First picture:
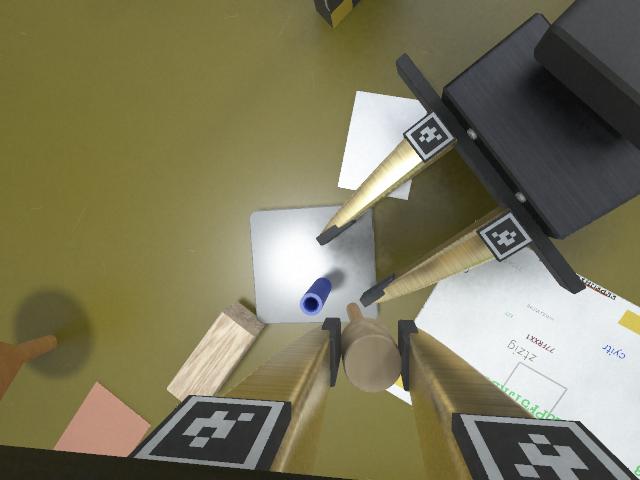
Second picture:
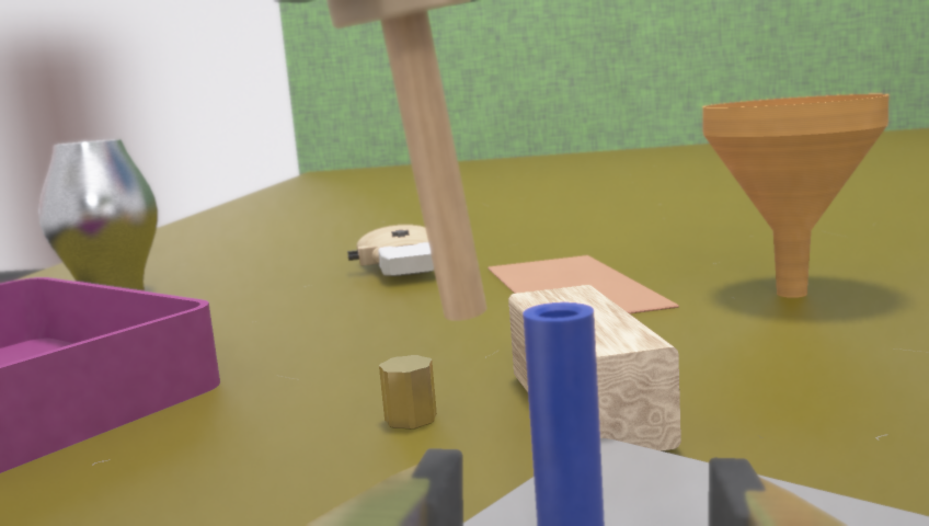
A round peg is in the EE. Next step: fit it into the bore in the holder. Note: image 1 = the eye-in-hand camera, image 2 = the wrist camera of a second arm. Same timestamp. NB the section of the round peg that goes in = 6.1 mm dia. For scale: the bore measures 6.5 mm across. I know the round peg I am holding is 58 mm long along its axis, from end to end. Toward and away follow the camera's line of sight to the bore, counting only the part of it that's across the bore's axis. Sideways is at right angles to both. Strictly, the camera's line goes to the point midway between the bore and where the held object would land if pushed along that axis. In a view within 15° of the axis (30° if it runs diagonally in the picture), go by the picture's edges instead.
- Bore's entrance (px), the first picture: (310, 304)
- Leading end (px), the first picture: (352, 308)
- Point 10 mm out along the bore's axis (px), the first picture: (307, 310)
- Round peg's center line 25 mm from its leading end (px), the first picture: (359, 326)
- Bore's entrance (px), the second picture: (558, 311)
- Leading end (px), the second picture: (465, 311)
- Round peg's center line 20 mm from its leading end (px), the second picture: (436, 174)
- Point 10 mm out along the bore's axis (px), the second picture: (554, 249)
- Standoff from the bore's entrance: 5.1 mm
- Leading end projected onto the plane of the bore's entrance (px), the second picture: (468, 346)
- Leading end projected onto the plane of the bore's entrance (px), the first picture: (353, 306)
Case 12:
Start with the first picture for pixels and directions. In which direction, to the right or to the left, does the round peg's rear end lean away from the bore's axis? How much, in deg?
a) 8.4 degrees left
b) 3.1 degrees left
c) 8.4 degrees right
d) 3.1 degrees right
c
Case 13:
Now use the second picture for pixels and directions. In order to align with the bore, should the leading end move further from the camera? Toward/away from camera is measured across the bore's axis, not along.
Yes
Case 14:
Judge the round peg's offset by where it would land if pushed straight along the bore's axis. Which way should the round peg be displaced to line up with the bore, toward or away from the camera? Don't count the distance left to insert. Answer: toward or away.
away
